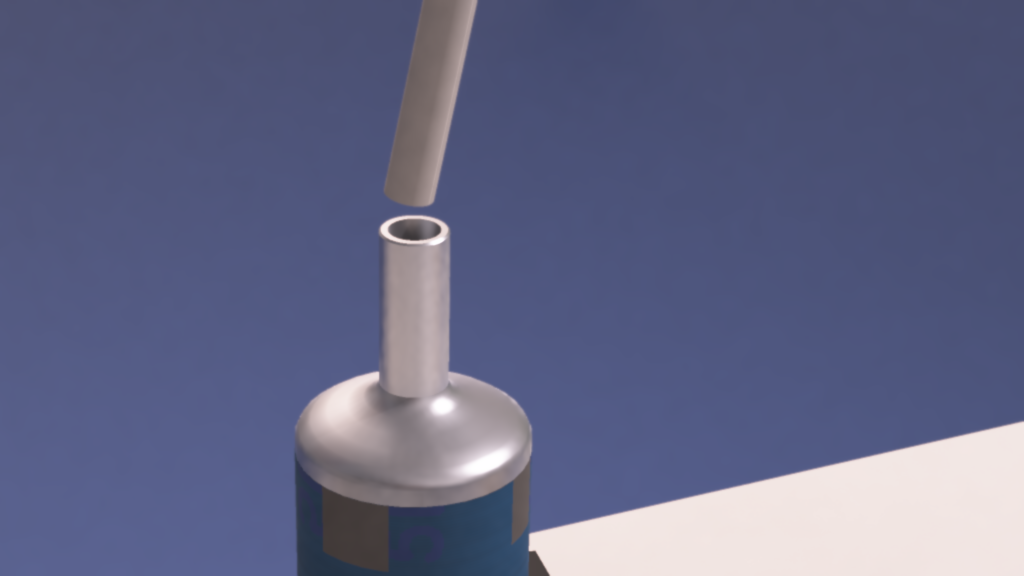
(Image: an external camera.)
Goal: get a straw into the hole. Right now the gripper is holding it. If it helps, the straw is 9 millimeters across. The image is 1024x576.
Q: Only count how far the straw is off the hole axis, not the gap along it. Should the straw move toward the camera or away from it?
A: away
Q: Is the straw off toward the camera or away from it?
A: toward
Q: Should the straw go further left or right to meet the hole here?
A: right
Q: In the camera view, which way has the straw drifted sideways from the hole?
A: To the left
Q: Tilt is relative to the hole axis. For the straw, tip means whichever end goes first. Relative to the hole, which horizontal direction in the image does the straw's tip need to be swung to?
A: Right
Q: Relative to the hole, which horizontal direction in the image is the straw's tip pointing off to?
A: Left
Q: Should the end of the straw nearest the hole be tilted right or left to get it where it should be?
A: right
